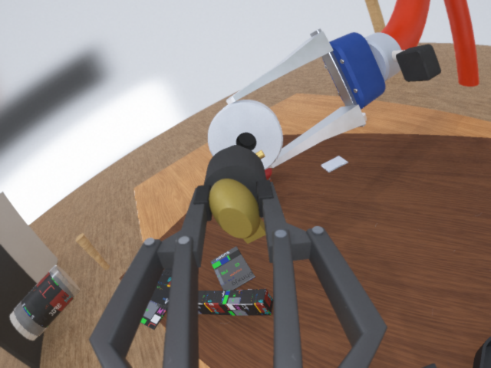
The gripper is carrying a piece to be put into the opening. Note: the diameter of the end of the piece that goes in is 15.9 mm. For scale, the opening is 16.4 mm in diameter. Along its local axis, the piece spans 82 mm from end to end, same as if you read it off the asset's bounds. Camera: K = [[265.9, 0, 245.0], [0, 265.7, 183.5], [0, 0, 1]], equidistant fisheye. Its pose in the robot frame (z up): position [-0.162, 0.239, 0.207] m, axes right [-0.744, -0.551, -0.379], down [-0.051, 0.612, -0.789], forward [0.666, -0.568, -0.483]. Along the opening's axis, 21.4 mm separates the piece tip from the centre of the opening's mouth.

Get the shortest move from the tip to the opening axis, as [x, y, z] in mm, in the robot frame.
[-5.8, -4.4, 0.9]

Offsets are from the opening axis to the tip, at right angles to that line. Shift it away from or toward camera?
Toward

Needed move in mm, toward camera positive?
5.1 mm

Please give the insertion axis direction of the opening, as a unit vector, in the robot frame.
[0.58, -0.80, -0.14]

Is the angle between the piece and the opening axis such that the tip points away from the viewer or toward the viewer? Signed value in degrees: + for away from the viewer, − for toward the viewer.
-5.0

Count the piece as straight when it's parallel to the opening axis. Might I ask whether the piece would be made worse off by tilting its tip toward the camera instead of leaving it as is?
Yes

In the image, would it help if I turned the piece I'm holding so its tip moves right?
Yes

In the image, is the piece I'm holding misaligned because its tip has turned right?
No

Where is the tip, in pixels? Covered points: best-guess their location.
(235, 154)

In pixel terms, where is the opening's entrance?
(246, 142)

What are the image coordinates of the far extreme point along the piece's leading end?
(233, 162)

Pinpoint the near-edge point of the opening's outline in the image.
(248, 133)

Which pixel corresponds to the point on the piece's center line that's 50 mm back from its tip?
(235, 189)

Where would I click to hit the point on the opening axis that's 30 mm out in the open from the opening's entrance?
(243, 153)

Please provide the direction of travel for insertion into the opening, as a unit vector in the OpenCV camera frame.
[0.06, -0.40, 0.91]

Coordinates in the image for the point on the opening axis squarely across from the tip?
(244, 149)

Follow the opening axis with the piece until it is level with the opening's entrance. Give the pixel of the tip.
(238, 146)
